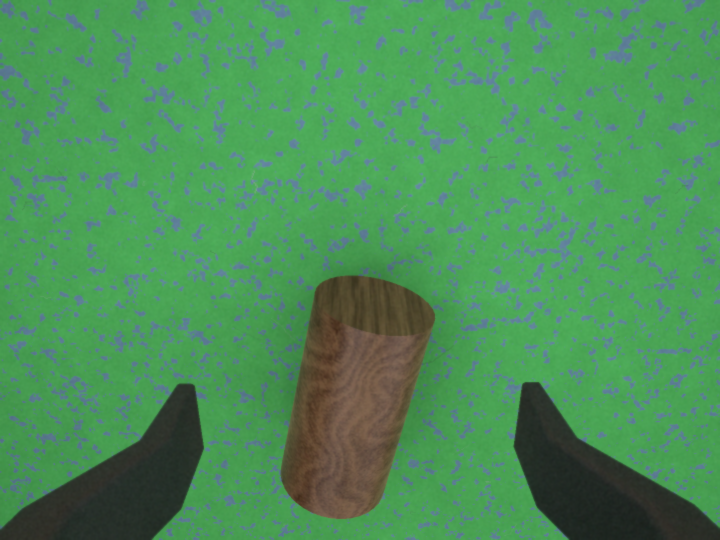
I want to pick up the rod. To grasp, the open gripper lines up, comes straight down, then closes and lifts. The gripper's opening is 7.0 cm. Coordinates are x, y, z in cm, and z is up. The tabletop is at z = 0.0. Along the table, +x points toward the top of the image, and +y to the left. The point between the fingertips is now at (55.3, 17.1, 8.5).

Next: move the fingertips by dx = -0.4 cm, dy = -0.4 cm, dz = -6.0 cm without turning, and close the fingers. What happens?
It's held firmly, and lifts cleanly.

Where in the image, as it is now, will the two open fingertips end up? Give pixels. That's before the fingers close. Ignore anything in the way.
(262, 306) and (480, 305)

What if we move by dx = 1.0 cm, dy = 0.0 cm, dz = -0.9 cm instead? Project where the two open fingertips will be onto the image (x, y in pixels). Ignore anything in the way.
(204, 356) and (512, 354)

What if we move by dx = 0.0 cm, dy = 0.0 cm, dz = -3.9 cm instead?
(235, 329) and (481, 328)

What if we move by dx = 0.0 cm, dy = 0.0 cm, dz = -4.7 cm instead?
(240, 315) and (475, 314)

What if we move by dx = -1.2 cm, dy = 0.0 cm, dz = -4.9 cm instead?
(245, 348) and (471, 347)
